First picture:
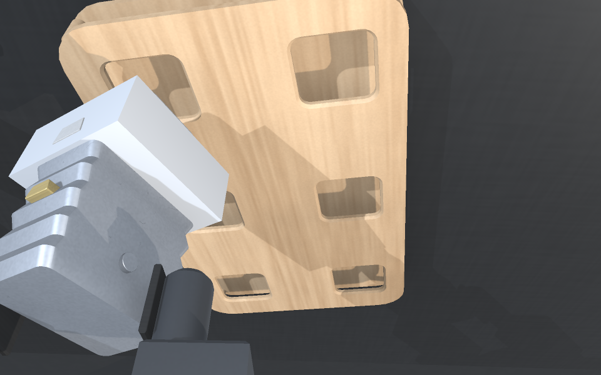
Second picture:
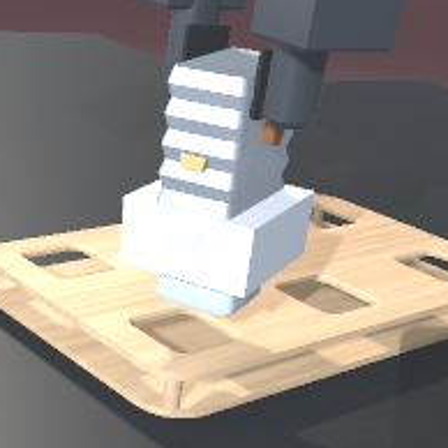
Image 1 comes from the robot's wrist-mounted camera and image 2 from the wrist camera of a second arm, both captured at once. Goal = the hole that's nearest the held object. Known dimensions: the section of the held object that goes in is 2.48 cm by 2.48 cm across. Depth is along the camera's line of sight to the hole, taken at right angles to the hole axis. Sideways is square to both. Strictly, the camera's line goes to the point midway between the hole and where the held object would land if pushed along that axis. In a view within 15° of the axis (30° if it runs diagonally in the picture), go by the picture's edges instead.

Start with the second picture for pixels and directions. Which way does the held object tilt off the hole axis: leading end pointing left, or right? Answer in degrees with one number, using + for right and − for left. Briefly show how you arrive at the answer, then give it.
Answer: Leading end at x=208, y=294
50 mm back along its center line: x=230, y=125
If it were straight, that would be at x=236, y=125
The difference has a component of 5.4 px left
At about 3.72 px/mm, that's 5.4 / 3.72 = 1.5 mm
Its tail end leans asin(1.5 / 50) = 2° that way, so its leading end points right
So: 2
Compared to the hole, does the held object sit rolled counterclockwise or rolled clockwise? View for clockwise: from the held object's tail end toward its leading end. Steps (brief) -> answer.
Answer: Across its leading end, its midline runs from x=173, y=283 to x=244, y=305
Matched to the hole, that would run from x=182, y=280 to x=236, y=309
So it's rolled about 21° counterclockwise
So: Counterclockwise
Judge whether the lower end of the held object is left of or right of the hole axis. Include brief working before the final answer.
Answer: Leading end at x=208, y=294, hole at x=185, y=328
Gap along the axis ≈ 10.9 mm
Pushed straight in, it lands at x=202, y=327
Its miss has a component of 17.1 px right
Scale that way ≈ 3.35 px/mm
Offset = 17.1 / 3.35 = 5.1 mm
So: Right
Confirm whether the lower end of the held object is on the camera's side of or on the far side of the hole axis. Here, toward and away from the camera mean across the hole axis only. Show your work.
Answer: The second picture: leading end at x=208, y=294, hole at x=185, y=328
The first picture: leading end at x=145, y=128, hole at x=152, y=93
Let g be the gap along the axis, d the offset away from the second picture's camera, and s the offset to the right in the second picture
s ≈ 5.1 mm
In the second picture it looks 10.9 mm out along the axis: 0.91 g + 0.41 d = 10.9
In the first picture it looks 1.5 mm across the axis (right is positive): 0.98 d - 0.18 s = 1.5
Solving: g = 10.9 mm, d = 2.5 mm
So: Far side
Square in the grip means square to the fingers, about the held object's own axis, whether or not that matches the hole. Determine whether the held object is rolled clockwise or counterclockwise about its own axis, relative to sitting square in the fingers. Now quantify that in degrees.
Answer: Counterclockwise, 30 degrees
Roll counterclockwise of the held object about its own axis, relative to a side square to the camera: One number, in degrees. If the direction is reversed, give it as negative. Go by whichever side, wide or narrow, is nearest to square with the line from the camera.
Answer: -24
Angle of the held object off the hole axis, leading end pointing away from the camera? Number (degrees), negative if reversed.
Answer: 1
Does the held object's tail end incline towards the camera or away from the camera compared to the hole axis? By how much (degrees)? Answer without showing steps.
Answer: Towards, 1 degree
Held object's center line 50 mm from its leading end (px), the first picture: x=99, y=256
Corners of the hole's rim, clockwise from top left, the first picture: x=98, y=65, x=176, y=55, x=201, y=118, x=131, y=126
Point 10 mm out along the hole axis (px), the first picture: x=145, y=113
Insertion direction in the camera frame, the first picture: [0.01, -0.75, 0.66]
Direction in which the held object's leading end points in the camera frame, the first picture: [0.01, -0.72, 0.69]
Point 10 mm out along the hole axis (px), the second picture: x=190, y=297
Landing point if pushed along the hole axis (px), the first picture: x=152, y=106
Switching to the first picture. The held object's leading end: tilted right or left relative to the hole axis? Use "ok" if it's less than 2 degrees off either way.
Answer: ok
